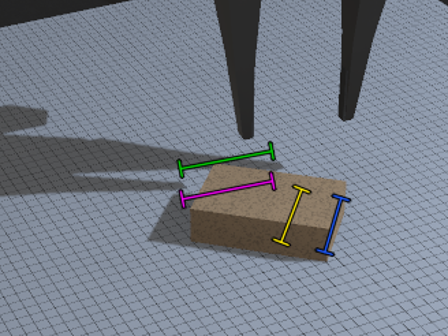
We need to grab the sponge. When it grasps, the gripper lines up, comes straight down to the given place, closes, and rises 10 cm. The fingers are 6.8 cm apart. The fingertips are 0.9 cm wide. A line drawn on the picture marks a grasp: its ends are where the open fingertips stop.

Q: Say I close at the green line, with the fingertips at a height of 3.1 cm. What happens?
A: The fingers miss it, and close on air.
